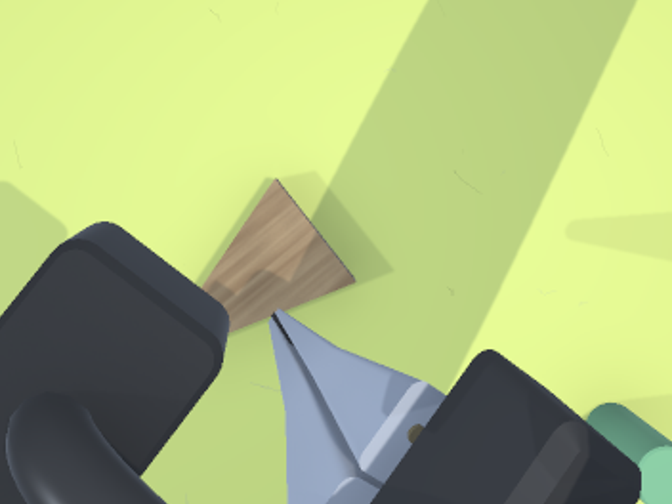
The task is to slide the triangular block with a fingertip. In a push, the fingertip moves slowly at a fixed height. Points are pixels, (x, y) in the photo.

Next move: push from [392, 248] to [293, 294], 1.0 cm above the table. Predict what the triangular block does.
It slides, and turns clockwise by about 20° (seen from above).
